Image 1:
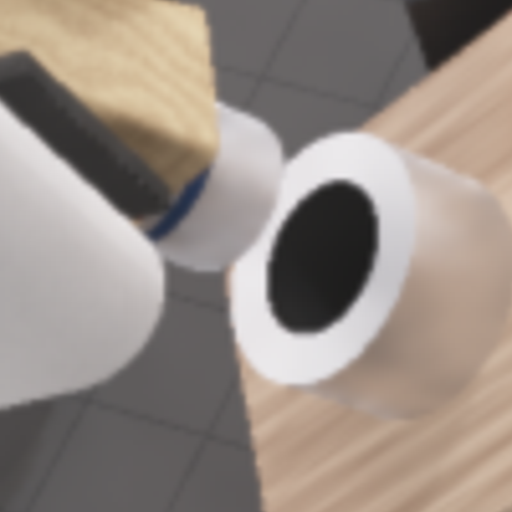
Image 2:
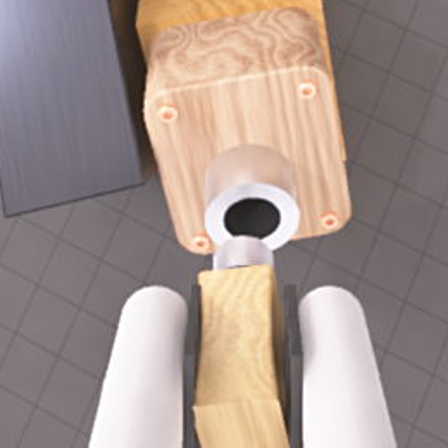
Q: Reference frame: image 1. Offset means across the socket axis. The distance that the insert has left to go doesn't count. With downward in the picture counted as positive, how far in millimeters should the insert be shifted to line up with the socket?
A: +1.7 mm
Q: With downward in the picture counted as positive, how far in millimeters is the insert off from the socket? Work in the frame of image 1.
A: -1.7 mm
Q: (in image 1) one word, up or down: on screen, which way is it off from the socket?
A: up
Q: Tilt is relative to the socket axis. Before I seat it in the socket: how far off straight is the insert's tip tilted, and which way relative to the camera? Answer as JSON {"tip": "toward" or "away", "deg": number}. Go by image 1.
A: {"tip": "toward", "deg": 3}
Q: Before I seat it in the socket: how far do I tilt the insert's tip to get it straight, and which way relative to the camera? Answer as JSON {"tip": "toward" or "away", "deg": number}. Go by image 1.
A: {"tip": "away", "deg": 3}
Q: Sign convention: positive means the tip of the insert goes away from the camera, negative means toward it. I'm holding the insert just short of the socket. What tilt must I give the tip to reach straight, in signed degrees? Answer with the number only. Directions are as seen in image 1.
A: 3
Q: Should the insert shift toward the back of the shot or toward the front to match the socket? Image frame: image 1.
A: Toward the front
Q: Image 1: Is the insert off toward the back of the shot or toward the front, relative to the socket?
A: Toward the back
